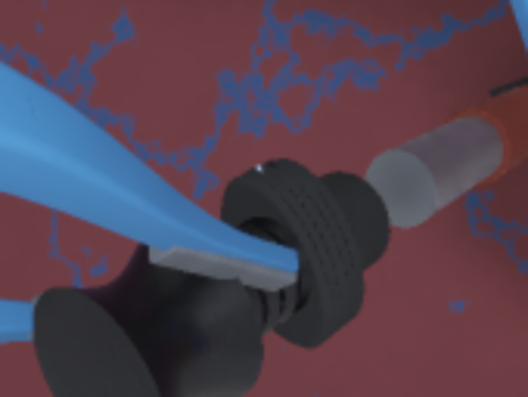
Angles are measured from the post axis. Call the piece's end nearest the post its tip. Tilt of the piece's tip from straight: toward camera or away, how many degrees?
Toward, 2°

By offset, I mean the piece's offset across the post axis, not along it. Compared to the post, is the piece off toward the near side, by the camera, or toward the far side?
Toward the far side, 10 mm.

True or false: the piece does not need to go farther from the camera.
True

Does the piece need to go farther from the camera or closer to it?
Closer to the camera, by 10 mm.
